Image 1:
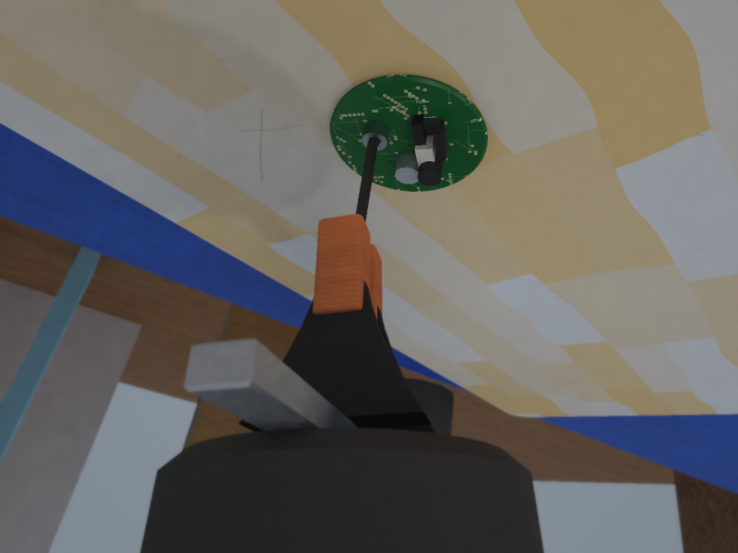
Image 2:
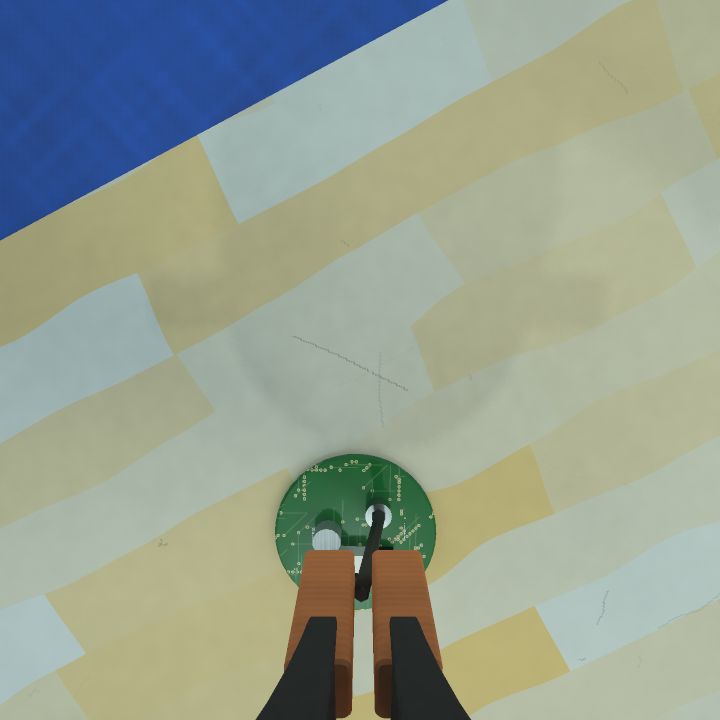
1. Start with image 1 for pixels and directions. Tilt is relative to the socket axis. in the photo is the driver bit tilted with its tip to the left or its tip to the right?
left

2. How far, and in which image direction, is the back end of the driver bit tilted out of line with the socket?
2° to the right

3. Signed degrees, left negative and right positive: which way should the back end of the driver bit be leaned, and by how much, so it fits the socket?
-2°

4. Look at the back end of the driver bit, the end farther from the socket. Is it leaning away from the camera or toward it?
Away
